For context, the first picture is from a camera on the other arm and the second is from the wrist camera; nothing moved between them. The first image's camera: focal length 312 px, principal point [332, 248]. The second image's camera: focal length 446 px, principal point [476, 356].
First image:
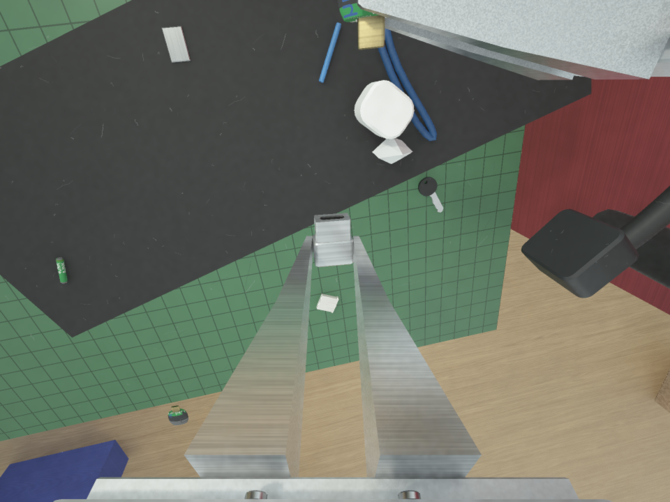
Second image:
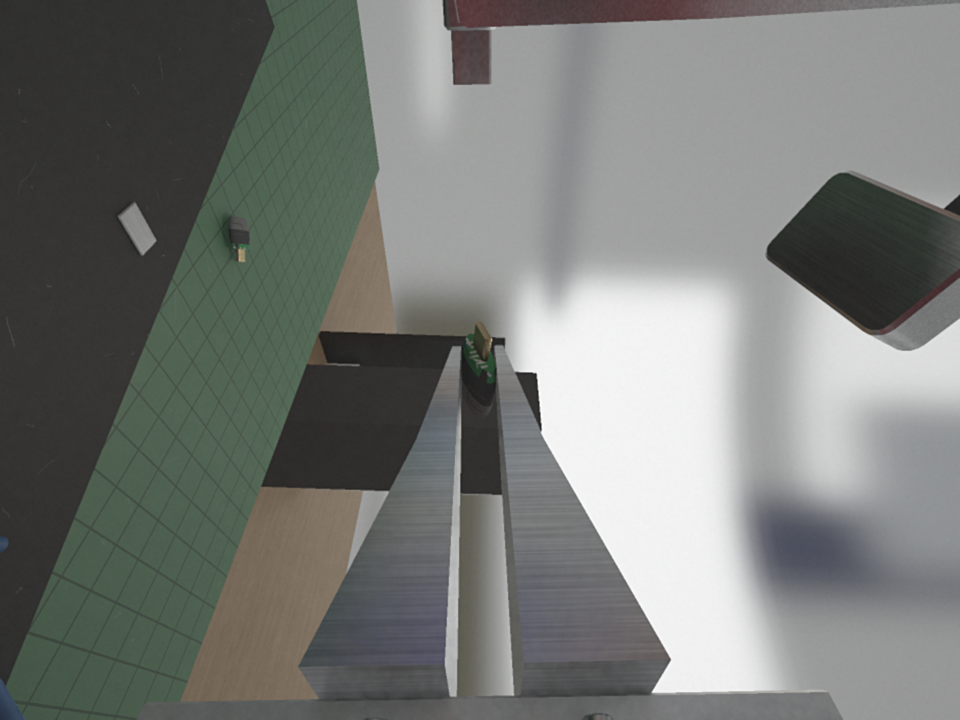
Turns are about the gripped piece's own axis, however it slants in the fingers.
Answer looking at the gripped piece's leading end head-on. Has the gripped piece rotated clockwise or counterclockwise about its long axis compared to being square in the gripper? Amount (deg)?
21 degrees counterclockwise
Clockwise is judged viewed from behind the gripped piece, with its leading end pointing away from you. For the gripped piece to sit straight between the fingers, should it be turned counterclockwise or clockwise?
counterclockwise
